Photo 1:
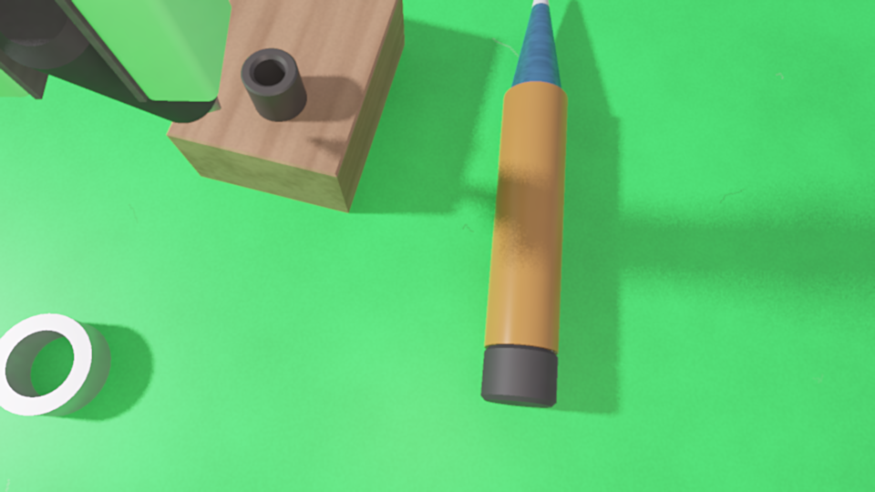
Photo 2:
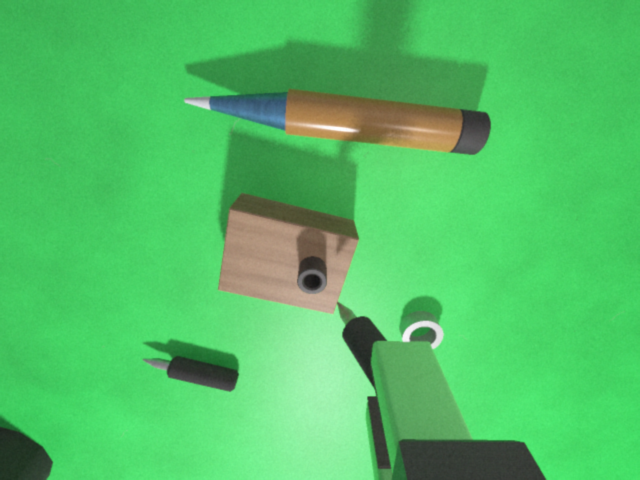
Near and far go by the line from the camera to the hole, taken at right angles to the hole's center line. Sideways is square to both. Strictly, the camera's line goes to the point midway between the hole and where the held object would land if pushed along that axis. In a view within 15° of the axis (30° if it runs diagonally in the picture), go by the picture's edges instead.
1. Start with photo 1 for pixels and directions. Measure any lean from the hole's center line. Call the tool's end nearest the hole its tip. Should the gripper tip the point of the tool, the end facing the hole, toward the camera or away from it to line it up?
Toward the camera
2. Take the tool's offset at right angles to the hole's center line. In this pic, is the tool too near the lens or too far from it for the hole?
Too near
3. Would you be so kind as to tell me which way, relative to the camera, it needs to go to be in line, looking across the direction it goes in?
Away from the camera
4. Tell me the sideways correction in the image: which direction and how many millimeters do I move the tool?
Right, 13 mm
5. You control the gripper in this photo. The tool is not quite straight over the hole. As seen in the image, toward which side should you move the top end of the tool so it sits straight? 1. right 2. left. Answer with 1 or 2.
1
